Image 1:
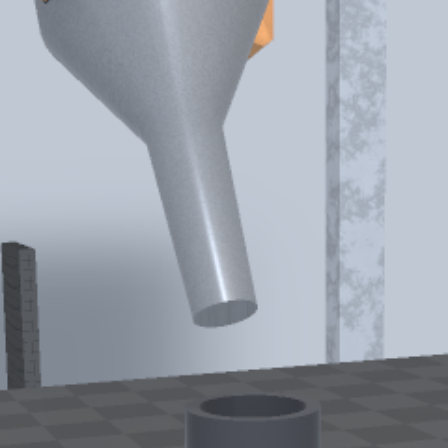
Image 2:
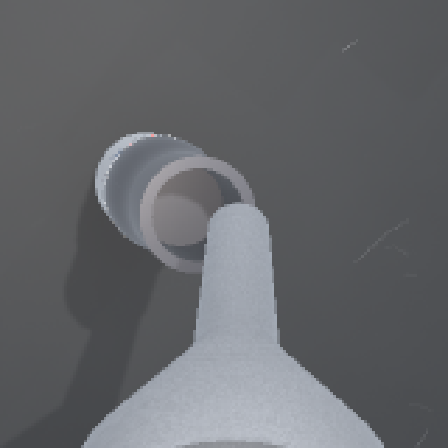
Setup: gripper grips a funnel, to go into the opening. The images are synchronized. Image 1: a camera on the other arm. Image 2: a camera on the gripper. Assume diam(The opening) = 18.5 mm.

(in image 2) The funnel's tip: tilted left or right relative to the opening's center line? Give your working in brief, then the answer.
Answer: Tip at (238, 228)
50 mm back along its center line: (234, 433)
If it were straight, that would be at (308, 267)
The difference has a component of 61.8 px left
At about 6.98 px/mm, that's 61.8 / 6.98 = 8.9 mm
Its rear end leans asin(8.9 / 50) = 10° that way, so its tip points right
So: right

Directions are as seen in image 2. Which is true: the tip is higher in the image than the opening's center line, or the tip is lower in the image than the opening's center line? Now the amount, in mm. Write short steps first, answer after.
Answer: Tip at (238, 228), opening at (198, 214)
Gap along the axis ≈ 16.3 mm
Pushed straight in, it lands at (223, 219)
Its miss has a component of 5.4 px down in the image
Scale that way ≈ 5.03 px/mm
Offset = 5.4 / 5.03 = 1.1 mm
So: 1.1 mm lower

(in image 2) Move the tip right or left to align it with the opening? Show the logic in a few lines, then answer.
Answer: Tip at (238, 228), opening at (198, 214)
Gap along the axis ≈ 16.3 mm
Pushed straight in, it lands at (223, 219)
Its miss has a component of 24.7 px right
Scale that way ≈ 4.96 px/mm
Offset = 24.7 / 4.96 = 5.0 mm
So: left

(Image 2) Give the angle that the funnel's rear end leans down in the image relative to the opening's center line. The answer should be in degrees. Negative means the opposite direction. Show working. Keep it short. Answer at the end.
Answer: Tip at (238, 228)
50 mm back along its center line: (234, 433)
If it were straight, that would be at (308, 267)
The difference has a component of 175.2 px down in the image
At about 7.15 px/mm, that's 175.2 / 7.15 = 24.5 mm
Its rear end leans asin(24.5 / 50) = 29° that way, so its tip points up in the image
So: +29
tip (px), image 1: (225, 313)
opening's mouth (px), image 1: (252, 405)
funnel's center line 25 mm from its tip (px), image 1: (195, 183)
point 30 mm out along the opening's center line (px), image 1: (250, 230)
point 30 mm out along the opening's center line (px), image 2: (225, 231)
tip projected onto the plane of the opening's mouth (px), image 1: (226, 409)
